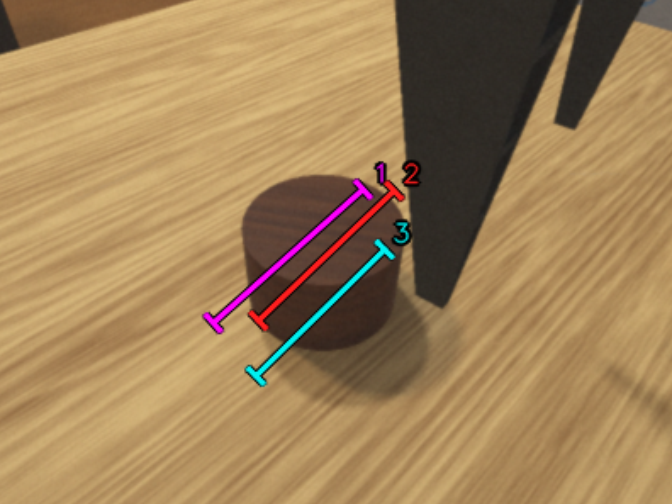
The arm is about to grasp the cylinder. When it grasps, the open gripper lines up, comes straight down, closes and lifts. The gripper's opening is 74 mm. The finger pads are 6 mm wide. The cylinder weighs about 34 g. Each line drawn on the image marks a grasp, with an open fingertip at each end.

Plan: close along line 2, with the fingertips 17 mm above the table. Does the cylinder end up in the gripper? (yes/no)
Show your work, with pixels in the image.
Open fingertips: (258, 320) and (394, 190)
Way in: clear.
The fingers overlap it by 14 mm from their tips.
Width at the pads: 48 mm
Once gripped, the pads press on it head-on.
Weight: about 34 g
Center of mass: (322, 258), 1 mm horizontally from the middle of where it's gripped
The pads can hold that.
Answer: yes
